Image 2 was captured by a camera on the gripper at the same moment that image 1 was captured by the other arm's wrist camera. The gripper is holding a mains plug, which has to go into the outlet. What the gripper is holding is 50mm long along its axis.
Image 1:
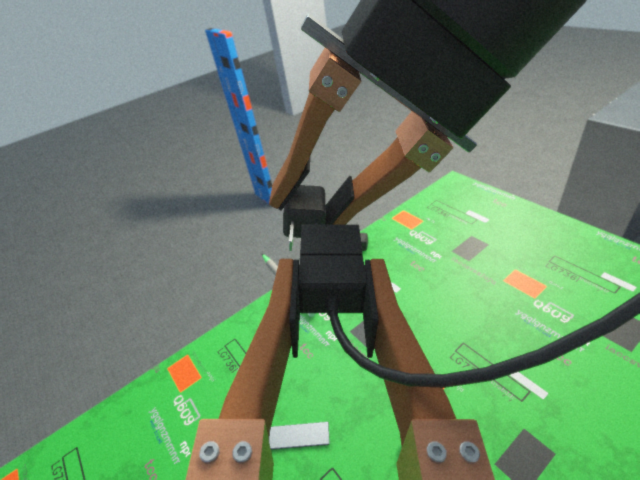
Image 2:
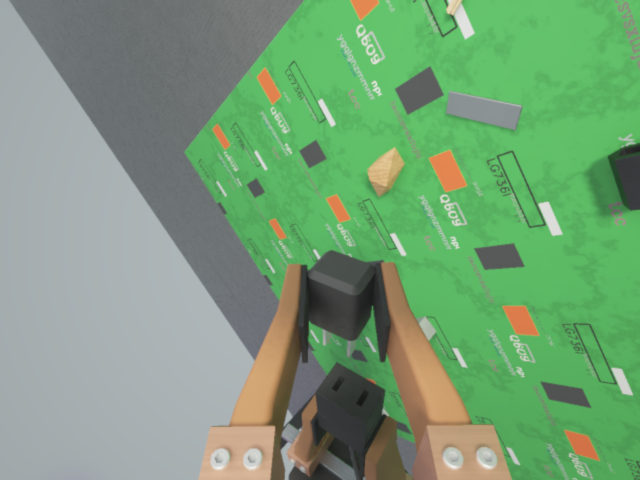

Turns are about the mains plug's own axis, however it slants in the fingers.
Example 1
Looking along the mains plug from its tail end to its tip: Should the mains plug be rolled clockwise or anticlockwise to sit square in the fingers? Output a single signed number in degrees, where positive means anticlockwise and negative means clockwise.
30
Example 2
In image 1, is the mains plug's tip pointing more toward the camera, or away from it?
Toward
